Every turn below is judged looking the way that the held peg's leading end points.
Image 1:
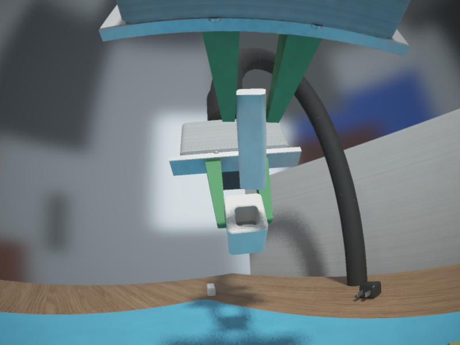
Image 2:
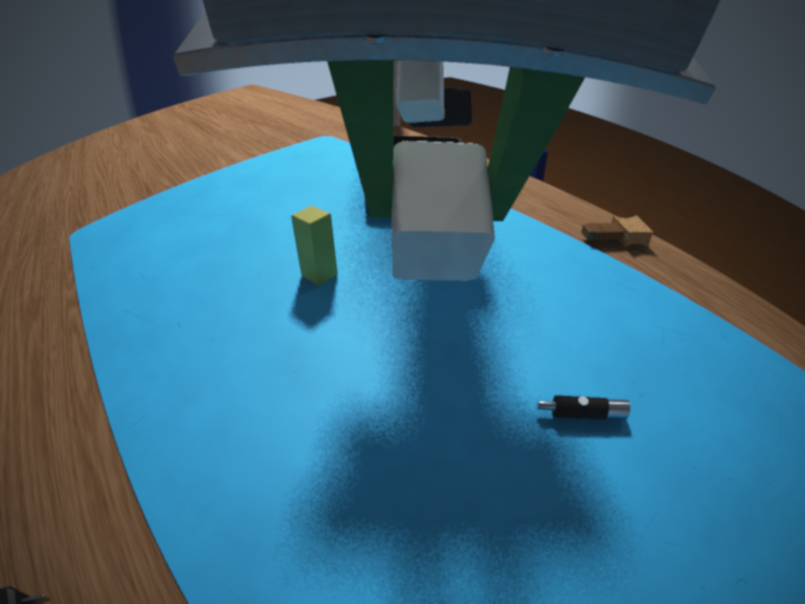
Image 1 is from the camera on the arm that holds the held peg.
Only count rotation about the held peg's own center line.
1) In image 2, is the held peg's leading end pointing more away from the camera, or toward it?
toward
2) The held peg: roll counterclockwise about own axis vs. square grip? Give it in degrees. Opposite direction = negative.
-10
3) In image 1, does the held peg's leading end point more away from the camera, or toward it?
away
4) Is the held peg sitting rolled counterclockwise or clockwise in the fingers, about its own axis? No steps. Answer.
clockwise
